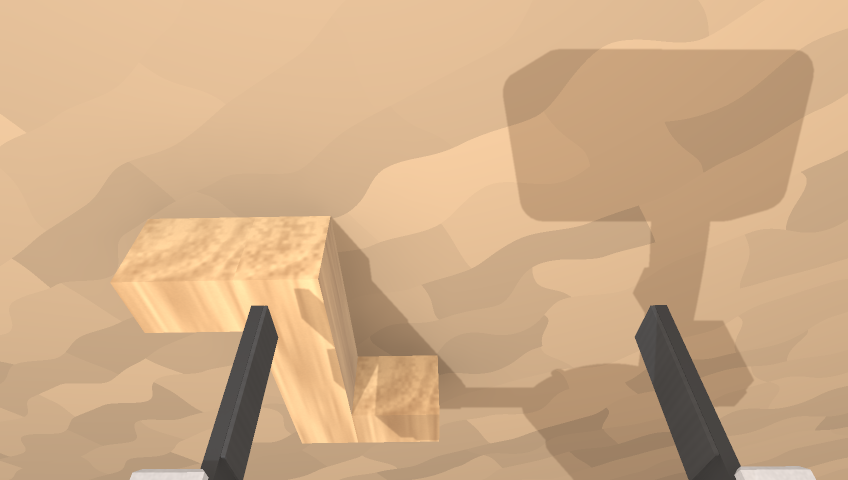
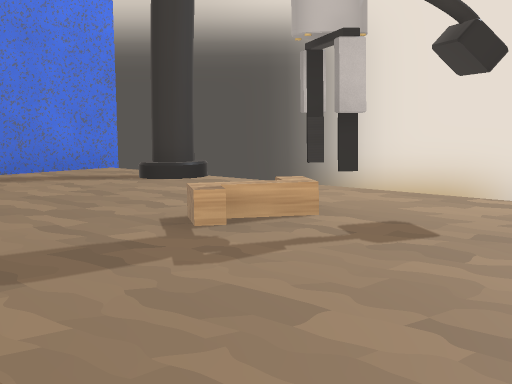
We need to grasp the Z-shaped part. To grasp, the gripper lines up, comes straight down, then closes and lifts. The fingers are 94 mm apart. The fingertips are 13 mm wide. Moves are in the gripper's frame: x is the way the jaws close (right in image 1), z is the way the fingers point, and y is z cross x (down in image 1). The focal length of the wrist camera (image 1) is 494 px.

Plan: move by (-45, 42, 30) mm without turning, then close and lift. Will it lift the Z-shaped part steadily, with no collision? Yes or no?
Yes
